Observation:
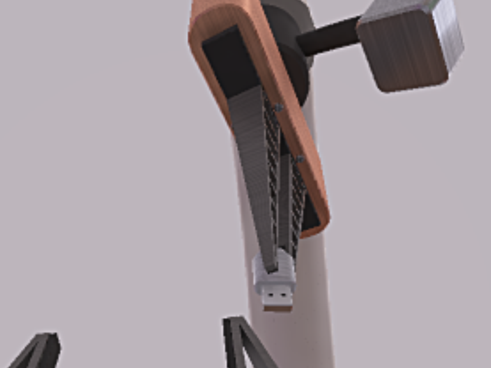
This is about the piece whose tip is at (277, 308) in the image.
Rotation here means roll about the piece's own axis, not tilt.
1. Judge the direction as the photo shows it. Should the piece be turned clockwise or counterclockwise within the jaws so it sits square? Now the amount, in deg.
28.0 degrees counterclockwise
